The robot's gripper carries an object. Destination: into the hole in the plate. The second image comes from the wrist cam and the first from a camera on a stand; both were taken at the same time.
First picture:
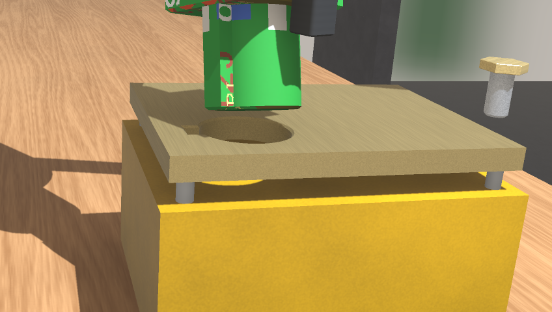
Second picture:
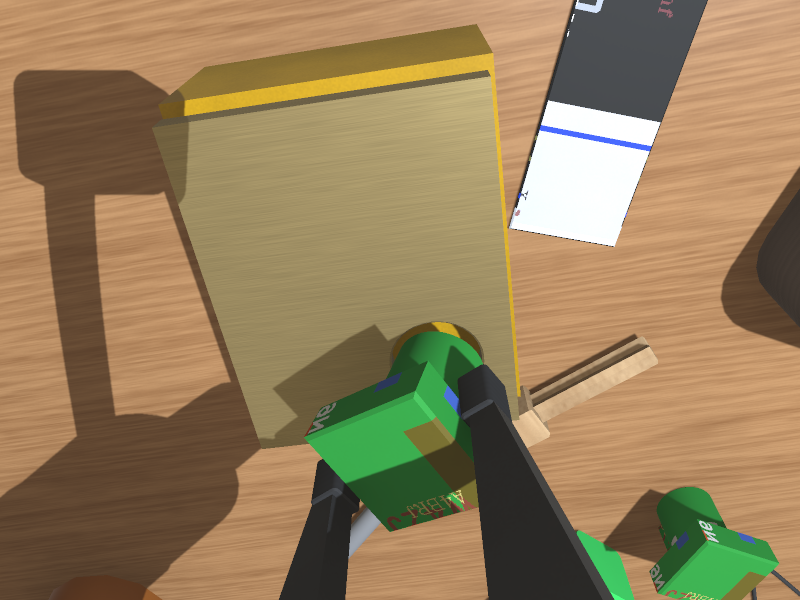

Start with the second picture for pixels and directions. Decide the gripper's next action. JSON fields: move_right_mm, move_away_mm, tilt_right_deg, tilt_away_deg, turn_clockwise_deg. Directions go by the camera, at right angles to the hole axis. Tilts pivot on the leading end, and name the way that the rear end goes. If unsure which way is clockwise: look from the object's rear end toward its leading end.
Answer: {"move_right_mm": -1.3, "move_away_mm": 2.7, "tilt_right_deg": 16, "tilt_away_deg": -2, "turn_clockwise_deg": 29}
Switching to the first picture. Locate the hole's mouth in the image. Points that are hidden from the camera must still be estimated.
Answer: (245, 129)
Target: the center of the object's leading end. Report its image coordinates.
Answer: (256, 109)
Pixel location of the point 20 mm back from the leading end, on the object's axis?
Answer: (255, 42)
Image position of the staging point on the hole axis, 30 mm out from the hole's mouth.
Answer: (252, 29)
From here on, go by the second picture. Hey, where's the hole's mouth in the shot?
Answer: (436, 361)
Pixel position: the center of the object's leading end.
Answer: (441, 366)
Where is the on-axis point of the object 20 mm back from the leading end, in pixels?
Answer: (423, 410)
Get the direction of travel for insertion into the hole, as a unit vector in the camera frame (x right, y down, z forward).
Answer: [0.00, -0.51, 0.86]
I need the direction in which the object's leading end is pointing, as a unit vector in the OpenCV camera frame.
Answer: [0.28, -0.53, 0.80]
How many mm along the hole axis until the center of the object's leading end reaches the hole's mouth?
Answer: 6 mm
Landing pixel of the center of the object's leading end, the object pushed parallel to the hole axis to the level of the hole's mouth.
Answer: (440, 354)
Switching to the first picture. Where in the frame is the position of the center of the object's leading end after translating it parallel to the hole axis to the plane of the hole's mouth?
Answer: (255, 130)
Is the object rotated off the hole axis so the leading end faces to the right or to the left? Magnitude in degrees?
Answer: 5° right
